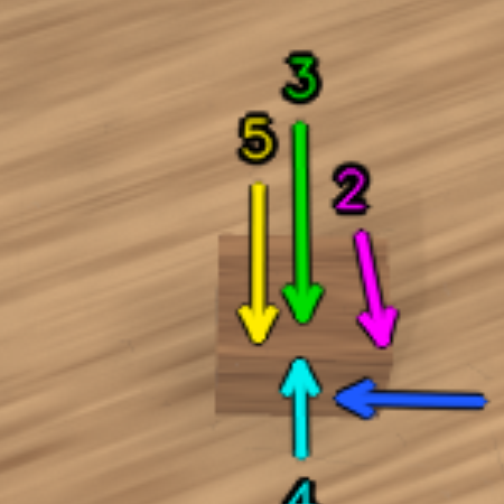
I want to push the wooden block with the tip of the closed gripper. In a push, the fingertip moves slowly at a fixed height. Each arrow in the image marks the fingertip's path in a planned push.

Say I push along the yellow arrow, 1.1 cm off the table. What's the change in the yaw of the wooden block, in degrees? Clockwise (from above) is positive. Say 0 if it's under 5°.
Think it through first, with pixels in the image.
The push goes from (258, 187) to (258, 337).
In the image, it goes mostly down.
The center of mass is at (300, 327). Projected to the push's height, it's at (298, 341).
The push's line passes left of the center of mass.
Pushing down, left of the center of mass, turns it counterclockwise.
Answer: -35
